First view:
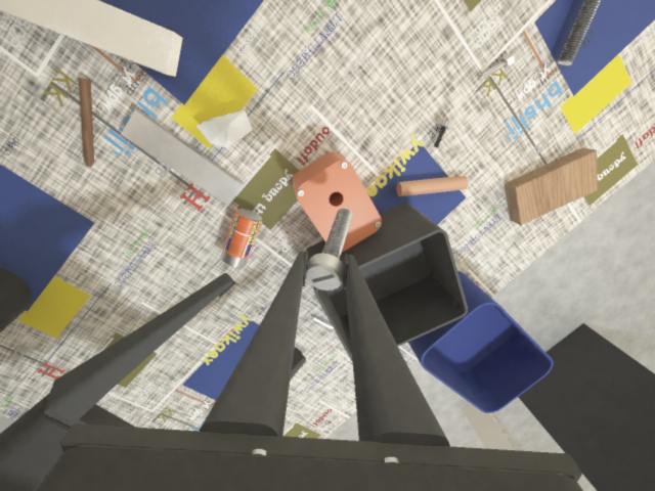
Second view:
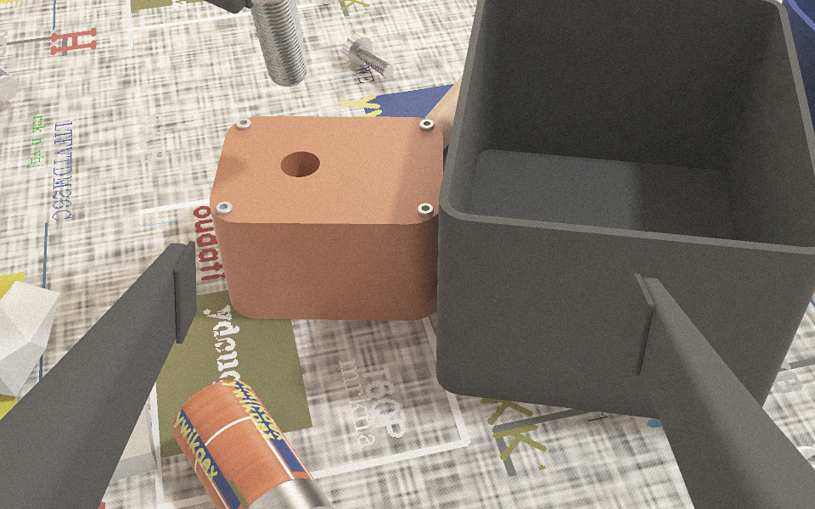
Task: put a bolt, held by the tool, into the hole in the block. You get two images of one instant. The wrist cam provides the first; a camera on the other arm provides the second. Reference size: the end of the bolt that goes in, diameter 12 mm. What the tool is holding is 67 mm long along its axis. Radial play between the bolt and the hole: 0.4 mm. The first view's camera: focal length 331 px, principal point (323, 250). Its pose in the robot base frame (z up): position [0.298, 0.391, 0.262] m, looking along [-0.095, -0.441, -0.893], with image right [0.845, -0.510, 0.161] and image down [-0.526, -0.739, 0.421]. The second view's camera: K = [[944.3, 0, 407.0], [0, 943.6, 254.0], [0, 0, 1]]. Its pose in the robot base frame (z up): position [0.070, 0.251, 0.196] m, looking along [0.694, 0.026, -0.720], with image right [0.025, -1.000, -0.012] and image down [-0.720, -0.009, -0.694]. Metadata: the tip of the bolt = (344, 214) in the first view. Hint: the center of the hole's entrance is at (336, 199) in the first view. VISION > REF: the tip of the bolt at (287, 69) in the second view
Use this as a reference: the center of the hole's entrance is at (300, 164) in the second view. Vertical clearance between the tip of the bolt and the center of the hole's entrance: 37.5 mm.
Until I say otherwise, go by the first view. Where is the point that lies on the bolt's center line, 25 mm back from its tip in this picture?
(337, 234)

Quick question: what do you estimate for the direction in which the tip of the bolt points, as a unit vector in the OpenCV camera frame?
[0.24, -0.65, 0.72]

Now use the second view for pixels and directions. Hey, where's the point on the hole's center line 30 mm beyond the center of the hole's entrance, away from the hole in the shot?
(290, 88)

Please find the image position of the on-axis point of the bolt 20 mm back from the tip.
(280, 36)

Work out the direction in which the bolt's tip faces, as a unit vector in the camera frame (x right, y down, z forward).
[-0.02, 0.26, 0.96]

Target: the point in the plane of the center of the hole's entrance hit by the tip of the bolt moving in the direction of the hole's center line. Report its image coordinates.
(299, 166)

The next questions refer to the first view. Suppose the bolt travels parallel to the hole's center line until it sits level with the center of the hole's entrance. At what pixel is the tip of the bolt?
(335, 199)

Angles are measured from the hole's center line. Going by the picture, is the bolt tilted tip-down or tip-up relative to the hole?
tip-up

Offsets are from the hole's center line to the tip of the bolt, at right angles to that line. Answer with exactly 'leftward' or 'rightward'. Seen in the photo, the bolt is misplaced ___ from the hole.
leftward

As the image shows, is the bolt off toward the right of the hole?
No

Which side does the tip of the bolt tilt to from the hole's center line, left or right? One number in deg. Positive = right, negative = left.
+22.9

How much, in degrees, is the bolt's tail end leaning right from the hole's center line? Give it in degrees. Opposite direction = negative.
-22.9

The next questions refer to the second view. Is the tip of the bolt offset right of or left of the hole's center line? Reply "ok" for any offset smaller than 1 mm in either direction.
ok
